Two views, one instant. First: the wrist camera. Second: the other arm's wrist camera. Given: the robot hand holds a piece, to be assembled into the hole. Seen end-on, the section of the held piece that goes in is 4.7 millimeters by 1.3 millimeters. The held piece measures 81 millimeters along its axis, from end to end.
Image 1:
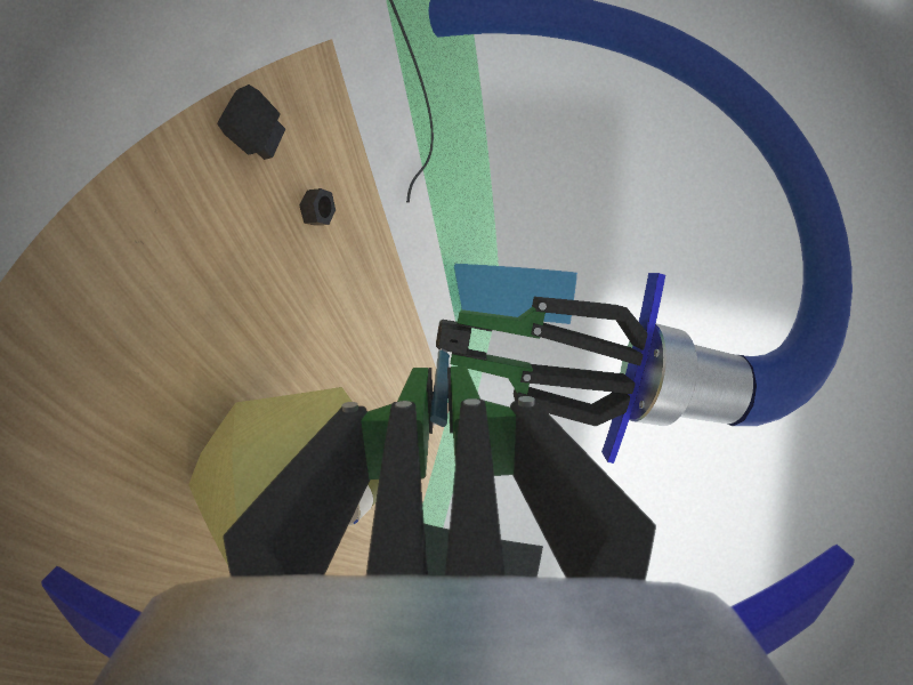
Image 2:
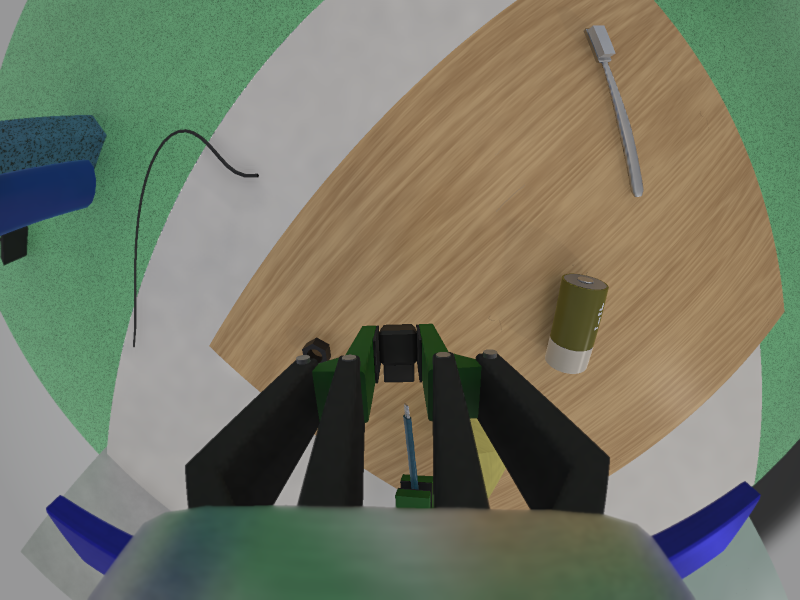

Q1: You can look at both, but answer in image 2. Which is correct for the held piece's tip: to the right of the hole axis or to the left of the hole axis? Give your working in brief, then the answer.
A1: Leading end at [405, 404], hole at [399, 376]
Gap along the axis ≈ 16.8 mm
Pushed straight in, it lands at [404, 373]
Its miss has a component of 5.5 px to the right
Scale that way ≈ 2.07 px/mm
Offset = 5.5 / 2.07 = 2.7 mm
Answer: right

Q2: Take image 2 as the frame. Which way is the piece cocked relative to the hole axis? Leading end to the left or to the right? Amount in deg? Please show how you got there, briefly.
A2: Leading end at [405, 404]
50 mm back along its center line: [414, 481]
If it were straight, that would be at [408, 482]
The difference has a component of 6.1 px to the right
At about 1.78 px/mm, that's 6.1 / 1.78 = 3.4 mm
Its back end leans asin(3.4 / 50) = 4° that way, so its leading end points to the left
Answer: 4° left

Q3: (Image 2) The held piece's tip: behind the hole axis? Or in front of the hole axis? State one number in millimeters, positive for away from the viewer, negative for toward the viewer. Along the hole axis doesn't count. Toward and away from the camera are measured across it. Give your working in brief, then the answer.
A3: Leading end at [405, 404], hole at [399, 376]
Gap along the axis ≈ 16.8 mm
Pushed straight in, it lands at [404, 373]
Its miss has a component of 3.5 px away from the viewer
Scale that way ≈ 0.63 px/mm
Offset = 3.5 / 0.63 = 5.6 mm
Answer: +5.6
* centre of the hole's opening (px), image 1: [454, 341]
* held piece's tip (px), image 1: [444, 350]
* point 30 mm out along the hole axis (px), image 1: [455, 353]
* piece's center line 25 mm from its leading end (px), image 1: [442, 365]
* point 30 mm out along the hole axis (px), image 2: [401, 432]
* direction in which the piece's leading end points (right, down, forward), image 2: [-0.10, -0.99, -0.09]
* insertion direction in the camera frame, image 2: [-0.03, -1.00, -0.08]
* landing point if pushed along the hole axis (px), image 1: [443, 343]

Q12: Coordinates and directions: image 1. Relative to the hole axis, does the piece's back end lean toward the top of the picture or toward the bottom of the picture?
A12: down

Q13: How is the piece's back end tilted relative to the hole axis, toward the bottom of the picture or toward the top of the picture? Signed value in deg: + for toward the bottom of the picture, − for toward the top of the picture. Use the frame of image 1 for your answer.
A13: +4
